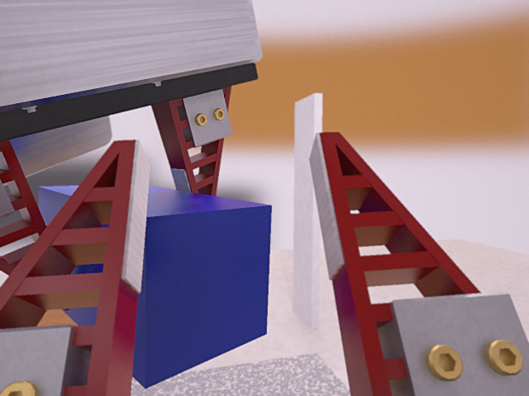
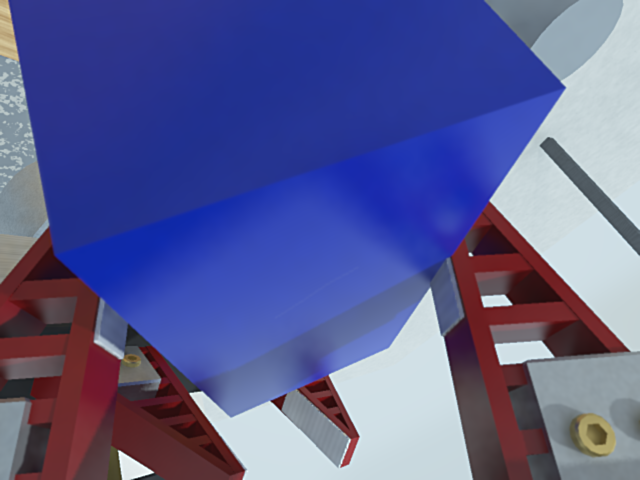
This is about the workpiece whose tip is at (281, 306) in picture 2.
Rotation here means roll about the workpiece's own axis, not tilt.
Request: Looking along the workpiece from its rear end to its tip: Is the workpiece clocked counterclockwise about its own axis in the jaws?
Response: yes
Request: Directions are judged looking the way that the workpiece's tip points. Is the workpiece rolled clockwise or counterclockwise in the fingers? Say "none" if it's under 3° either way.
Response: counterclockwise
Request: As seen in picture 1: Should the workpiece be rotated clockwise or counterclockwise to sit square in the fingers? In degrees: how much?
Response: counterclockwise, 19°
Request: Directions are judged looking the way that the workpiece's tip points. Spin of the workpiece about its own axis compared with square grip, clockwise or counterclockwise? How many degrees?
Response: counterclockwise, 19°
